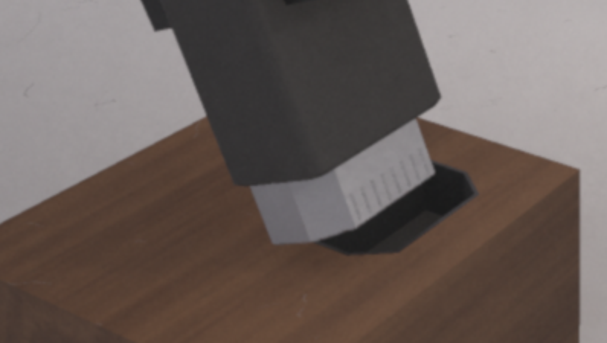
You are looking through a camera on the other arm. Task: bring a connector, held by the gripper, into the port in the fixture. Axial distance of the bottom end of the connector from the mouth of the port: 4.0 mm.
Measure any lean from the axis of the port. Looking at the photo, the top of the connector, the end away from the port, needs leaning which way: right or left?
right
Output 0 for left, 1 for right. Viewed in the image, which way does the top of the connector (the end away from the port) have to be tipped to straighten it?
1
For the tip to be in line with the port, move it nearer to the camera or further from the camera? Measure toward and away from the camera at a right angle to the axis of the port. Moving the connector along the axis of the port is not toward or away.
further
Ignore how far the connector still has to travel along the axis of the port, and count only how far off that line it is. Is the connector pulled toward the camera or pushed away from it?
pulled
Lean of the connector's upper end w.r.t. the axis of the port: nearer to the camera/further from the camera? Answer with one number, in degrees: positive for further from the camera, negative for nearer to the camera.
15
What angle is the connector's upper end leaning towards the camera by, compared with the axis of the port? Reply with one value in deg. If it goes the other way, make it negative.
-15
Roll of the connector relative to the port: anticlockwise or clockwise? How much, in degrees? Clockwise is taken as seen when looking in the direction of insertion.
anticlockwise, 3°
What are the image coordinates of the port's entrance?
[401, 208]
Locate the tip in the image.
[365, 203]
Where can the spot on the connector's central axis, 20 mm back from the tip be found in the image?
[308, 51]
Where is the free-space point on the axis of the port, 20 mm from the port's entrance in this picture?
[391, 67]
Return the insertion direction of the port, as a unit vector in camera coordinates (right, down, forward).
[-0.02, 0.88, 0.48]
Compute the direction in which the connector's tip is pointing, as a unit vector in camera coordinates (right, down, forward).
[0.28, 0.92, 0.28]
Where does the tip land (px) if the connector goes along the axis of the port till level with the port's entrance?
[367, 231]
